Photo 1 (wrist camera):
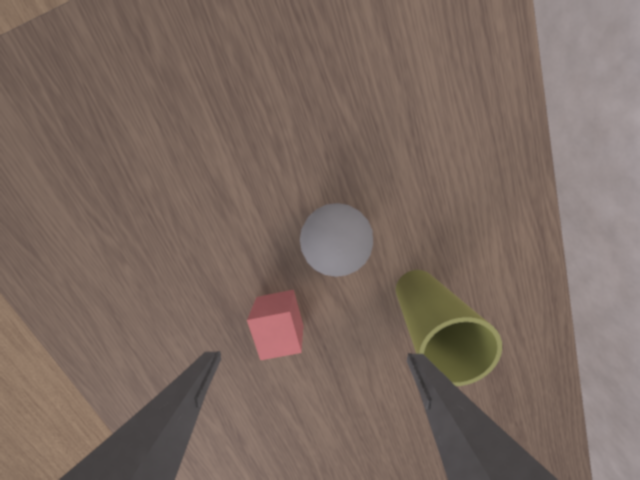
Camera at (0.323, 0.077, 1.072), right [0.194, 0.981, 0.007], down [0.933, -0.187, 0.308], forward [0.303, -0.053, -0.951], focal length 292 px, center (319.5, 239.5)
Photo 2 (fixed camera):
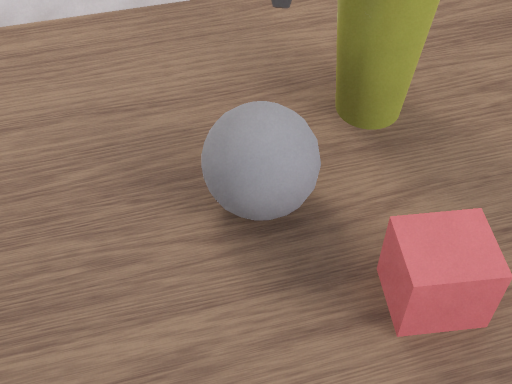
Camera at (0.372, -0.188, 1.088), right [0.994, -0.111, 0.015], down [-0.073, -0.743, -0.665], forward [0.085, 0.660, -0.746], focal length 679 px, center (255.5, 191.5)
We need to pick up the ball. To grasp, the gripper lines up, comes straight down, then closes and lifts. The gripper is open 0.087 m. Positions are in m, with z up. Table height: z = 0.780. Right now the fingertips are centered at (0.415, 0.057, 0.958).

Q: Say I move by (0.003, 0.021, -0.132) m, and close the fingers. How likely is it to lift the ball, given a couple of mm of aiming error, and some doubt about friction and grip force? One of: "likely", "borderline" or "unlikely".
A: borderline
